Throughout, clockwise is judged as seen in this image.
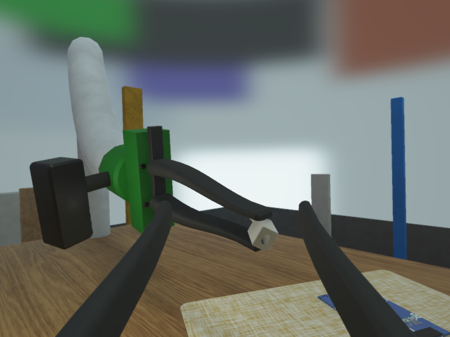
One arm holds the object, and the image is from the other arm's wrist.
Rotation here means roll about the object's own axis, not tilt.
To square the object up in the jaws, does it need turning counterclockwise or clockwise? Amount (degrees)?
counterclockwise, 29 degrees

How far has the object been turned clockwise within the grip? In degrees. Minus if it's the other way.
29
